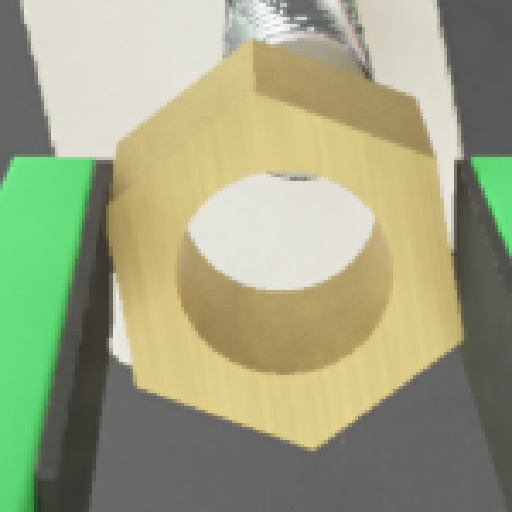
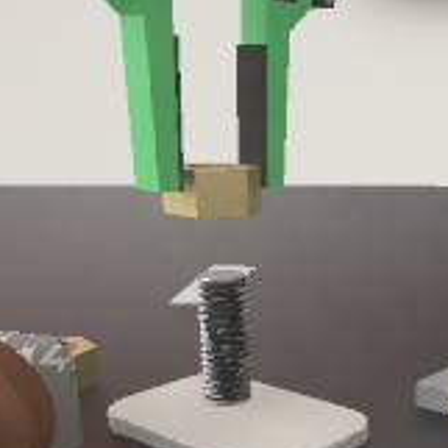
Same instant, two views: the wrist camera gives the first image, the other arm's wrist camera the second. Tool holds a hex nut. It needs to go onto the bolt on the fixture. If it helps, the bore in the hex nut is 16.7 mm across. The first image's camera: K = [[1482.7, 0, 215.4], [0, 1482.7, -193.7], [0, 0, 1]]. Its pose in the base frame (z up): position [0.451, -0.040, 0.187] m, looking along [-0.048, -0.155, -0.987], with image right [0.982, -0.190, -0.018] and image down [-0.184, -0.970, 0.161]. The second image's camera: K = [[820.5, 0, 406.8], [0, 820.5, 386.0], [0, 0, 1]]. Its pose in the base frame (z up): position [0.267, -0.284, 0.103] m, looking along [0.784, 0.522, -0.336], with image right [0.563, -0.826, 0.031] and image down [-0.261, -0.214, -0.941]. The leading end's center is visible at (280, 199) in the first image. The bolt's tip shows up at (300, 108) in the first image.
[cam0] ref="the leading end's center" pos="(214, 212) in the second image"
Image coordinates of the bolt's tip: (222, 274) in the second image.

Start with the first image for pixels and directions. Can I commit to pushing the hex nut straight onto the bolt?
No. Move the hex nut 0.0025 m right and 0.0005 m towards the camera. Then guide it straight on.
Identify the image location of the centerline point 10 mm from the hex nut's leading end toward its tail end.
(283, 252)
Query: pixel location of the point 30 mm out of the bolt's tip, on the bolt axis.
(314, 246)
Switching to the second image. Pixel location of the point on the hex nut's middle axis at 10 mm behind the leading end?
(212, 178)
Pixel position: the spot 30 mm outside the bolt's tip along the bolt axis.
(218, 176)
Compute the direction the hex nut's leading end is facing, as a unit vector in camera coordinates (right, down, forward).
[-0.03, 0.94, 0.34]
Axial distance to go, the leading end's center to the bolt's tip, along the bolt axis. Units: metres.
0.0196 m
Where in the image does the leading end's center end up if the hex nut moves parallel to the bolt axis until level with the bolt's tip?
(217, 276)
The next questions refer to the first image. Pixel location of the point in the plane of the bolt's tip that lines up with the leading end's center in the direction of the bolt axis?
(275, 115)
